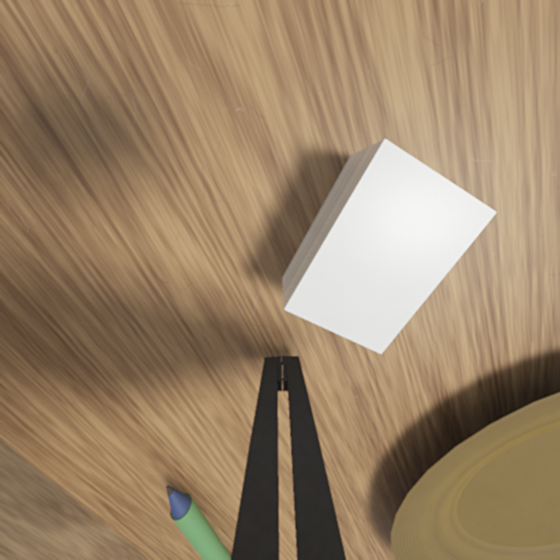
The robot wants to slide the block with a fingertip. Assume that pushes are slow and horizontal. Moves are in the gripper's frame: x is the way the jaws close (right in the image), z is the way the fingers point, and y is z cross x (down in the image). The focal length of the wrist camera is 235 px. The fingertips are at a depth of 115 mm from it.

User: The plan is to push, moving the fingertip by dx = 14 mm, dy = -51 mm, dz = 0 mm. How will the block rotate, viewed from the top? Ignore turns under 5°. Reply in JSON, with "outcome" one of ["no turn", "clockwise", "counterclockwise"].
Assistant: {"outcome": "clockwise"}
